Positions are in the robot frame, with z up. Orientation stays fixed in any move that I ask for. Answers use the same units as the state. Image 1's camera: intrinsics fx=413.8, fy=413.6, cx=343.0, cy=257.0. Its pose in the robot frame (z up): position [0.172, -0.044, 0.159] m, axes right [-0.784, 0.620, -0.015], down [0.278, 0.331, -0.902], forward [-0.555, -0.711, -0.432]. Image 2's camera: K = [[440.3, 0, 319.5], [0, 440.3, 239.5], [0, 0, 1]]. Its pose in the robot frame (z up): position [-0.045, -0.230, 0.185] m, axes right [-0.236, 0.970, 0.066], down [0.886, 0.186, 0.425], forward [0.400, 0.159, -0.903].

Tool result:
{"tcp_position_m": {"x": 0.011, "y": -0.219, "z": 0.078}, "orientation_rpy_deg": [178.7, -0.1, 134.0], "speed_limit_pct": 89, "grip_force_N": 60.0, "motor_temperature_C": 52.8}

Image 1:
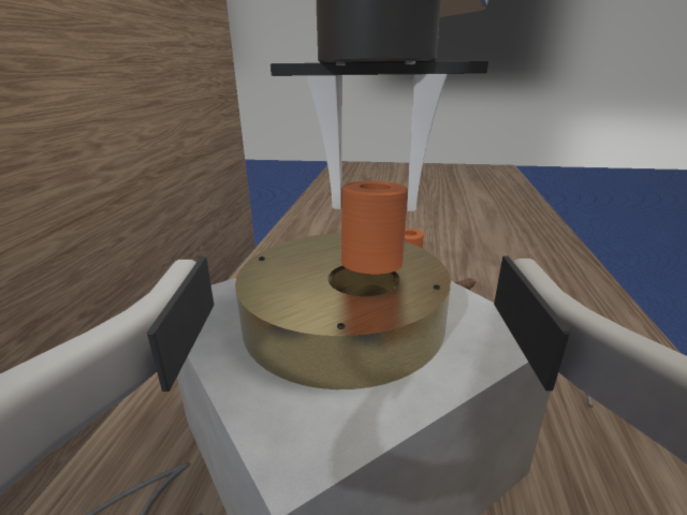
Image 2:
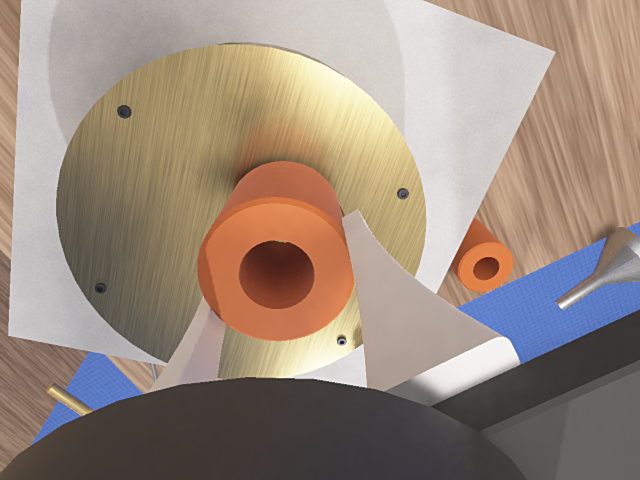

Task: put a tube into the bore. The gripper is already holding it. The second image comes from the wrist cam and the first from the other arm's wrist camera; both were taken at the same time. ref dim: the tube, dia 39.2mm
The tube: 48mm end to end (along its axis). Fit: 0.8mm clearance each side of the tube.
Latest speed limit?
89%
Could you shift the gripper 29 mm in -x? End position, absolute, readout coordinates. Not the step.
{"x": -0.018, "y": -0.219, "z": 0.078}
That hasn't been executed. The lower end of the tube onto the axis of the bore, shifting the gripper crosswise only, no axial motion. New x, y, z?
{"x": 0.021, "y": -0.216, "z": 0.078}
